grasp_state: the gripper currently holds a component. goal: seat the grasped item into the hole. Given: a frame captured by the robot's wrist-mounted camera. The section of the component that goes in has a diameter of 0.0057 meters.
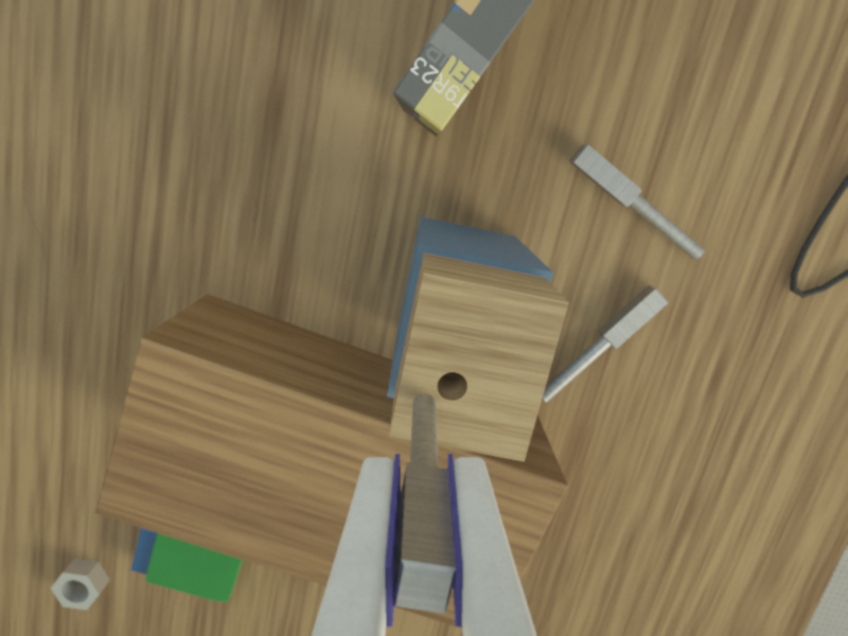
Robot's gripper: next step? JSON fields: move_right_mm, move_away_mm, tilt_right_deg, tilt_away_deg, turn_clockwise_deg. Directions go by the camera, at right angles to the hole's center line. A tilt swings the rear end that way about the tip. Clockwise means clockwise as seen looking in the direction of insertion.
{"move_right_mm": 7.3, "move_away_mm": -3.4, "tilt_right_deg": 0, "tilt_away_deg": 0, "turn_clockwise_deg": 0}
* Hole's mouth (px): [452, 386]
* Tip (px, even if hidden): [424, 402]
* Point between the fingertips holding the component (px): [423, 478]
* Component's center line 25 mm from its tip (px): [424, 451]
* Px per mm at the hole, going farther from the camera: 3.7
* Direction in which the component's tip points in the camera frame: [0.00, -0.27, 0.96]
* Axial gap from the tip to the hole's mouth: 1.4 mm
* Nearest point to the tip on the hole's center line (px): [452, 388]
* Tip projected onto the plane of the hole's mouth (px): [424, 400]
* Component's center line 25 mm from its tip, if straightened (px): [424, 451]
